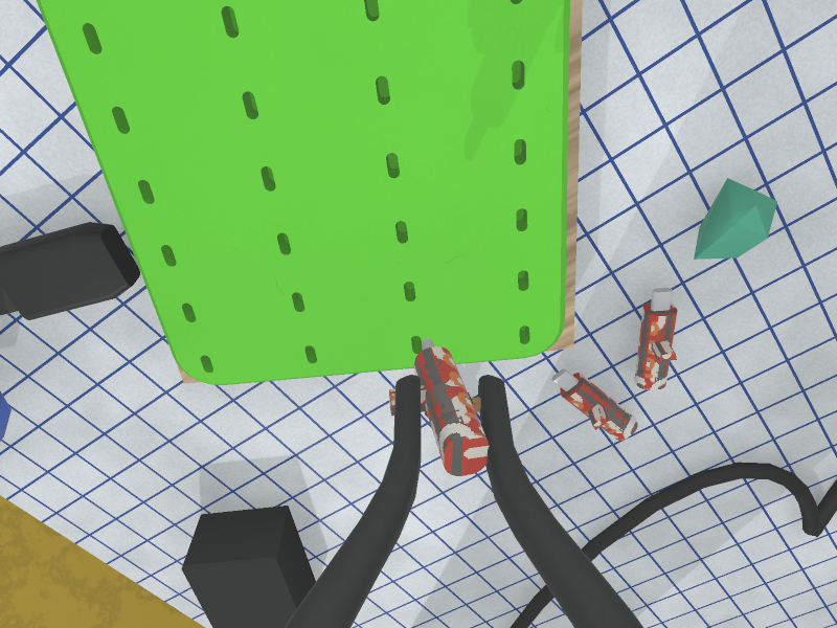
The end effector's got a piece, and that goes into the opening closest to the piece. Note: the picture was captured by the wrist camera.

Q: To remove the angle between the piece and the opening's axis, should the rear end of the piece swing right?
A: no
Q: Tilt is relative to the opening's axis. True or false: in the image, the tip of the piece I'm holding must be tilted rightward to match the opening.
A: True
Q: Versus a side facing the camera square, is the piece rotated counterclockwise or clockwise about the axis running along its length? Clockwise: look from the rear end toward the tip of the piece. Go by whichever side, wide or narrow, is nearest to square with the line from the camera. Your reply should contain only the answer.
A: clockwise
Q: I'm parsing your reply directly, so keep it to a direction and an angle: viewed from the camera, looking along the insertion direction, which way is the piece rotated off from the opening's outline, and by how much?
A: clockwise 6°
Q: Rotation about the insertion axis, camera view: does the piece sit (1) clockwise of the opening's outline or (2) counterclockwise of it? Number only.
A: 1
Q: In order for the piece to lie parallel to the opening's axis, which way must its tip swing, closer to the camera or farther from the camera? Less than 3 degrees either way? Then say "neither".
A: neither
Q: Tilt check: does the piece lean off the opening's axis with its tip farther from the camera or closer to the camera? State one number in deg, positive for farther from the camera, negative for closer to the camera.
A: 1
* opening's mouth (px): [409, 291]
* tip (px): [427, 348]
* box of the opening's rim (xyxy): [403, 281, 415, 301]
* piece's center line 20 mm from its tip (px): [447, 404]
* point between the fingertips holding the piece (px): [449, 385]
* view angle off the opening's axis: 30 degrees
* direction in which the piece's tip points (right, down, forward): [-0.19, -0.50, 0.84]
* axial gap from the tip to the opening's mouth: 26.1 mm
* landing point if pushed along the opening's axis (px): [425, 290]
